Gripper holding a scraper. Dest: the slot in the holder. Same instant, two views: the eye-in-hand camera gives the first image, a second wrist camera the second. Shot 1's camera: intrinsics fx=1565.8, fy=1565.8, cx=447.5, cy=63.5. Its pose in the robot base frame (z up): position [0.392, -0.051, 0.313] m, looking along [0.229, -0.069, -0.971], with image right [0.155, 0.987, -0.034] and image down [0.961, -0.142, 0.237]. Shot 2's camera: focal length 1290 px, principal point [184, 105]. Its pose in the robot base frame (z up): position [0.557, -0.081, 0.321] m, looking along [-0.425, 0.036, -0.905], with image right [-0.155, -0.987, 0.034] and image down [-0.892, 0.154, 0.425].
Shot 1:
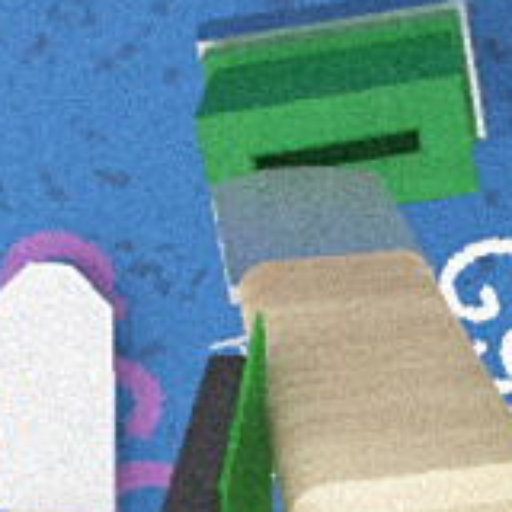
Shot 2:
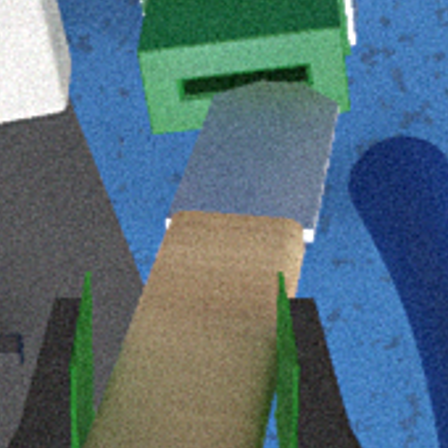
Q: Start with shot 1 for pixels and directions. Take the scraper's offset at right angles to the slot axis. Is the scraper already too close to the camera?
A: No

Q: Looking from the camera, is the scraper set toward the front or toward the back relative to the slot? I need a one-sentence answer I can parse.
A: It is set toward the back.

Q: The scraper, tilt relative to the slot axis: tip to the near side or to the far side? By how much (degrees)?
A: far side, 3°

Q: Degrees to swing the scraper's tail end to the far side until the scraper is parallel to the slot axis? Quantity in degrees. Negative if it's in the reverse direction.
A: 3

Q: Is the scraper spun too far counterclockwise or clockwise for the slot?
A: Clockwise

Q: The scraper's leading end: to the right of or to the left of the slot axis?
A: left

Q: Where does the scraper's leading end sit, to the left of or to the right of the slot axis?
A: left

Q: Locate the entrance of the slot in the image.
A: [337, 156]

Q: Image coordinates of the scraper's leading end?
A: [288, 171]

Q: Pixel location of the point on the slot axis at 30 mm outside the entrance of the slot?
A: [333, 222]

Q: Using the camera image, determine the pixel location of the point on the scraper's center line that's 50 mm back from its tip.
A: [332, 283]

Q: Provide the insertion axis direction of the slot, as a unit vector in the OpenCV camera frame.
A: [-0.05, -0.22, 0.97]

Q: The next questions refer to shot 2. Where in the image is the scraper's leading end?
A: [281, 84]

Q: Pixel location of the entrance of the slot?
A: [244, 82]

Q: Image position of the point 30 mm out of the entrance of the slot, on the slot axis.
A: [243, 156]

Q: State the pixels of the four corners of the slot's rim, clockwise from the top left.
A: [180, 82], [306, 67], [308, 82], [183, 97]

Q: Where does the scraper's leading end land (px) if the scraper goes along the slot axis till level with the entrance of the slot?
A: [281, 77]

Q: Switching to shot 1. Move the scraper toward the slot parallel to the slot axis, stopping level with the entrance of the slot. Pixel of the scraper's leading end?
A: [290, 164]

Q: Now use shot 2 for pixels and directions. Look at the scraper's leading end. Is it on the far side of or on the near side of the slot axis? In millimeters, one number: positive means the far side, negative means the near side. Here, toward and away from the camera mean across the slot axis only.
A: -1.0

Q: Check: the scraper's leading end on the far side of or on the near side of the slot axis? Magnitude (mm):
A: near side, 1.0 mm
